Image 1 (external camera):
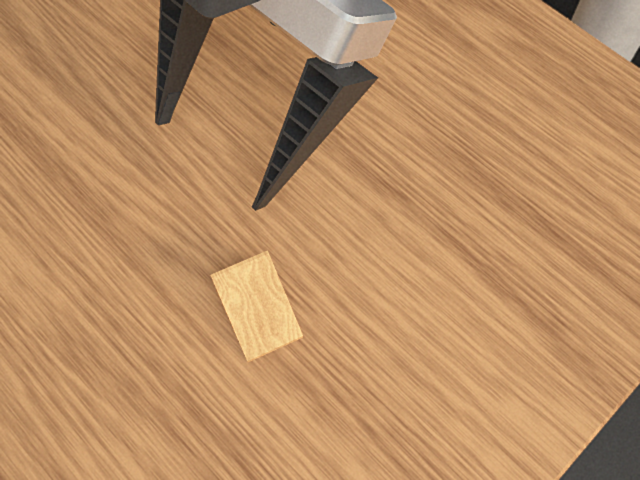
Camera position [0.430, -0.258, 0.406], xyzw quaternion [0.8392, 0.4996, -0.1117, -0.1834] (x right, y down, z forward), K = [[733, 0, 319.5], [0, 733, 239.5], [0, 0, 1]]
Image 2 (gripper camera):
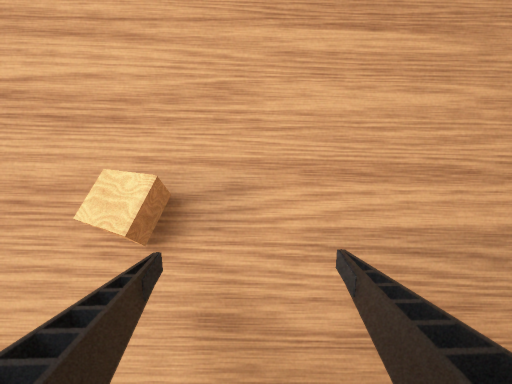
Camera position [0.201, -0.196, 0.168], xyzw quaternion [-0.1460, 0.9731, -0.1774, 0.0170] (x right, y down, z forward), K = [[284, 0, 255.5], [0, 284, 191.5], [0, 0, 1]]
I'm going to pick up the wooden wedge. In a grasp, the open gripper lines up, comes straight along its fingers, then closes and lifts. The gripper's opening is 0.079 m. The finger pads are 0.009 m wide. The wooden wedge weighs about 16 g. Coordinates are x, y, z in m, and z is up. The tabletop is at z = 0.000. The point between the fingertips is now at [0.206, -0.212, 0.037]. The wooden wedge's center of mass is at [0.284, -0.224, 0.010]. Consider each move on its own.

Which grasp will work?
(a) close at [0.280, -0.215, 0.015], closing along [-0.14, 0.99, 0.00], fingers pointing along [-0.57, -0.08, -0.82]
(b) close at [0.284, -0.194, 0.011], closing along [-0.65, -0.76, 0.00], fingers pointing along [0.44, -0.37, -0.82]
(a)

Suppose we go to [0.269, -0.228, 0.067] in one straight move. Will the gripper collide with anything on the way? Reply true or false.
false

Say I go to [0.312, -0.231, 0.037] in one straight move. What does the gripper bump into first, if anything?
Nothing
